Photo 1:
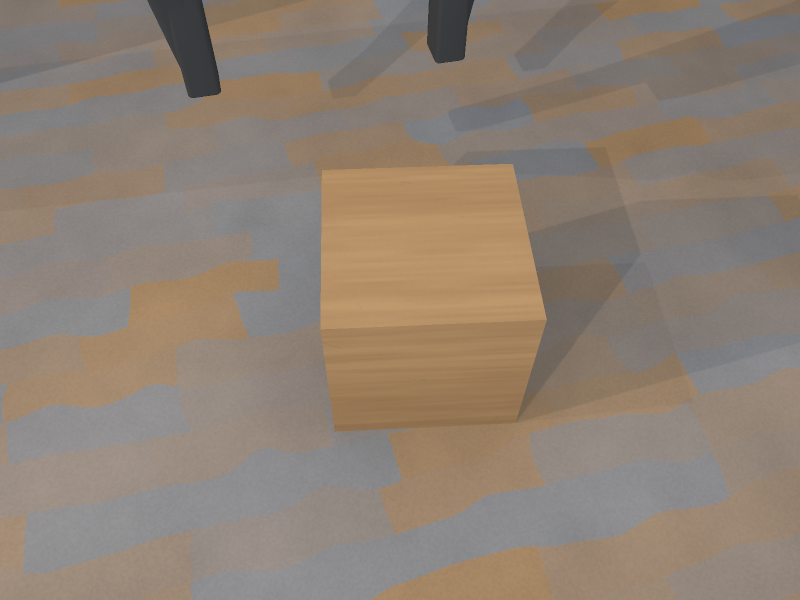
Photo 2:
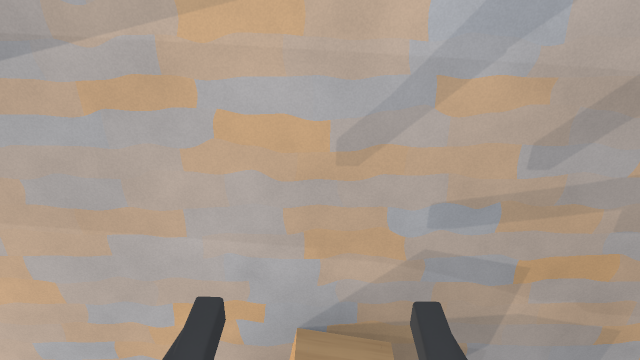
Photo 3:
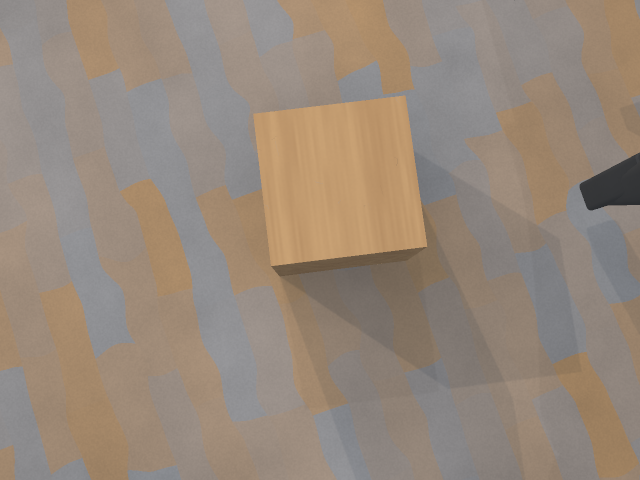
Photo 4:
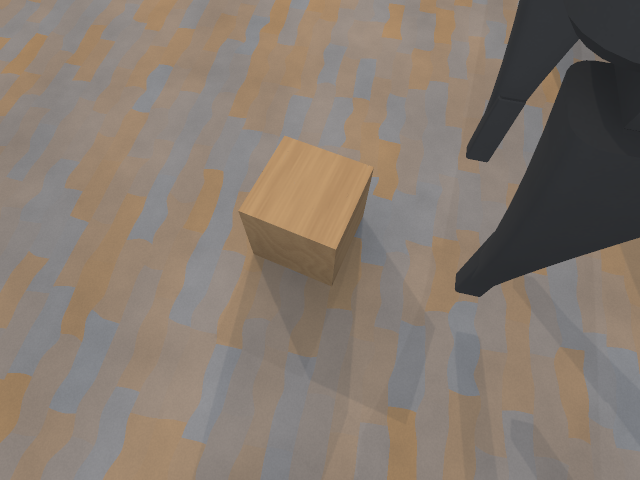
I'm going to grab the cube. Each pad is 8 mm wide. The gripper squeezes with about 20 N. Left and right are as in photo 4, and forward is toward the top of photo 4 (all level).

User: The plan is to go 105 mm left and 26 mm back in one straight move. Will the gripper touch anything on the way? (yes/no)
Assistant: yes
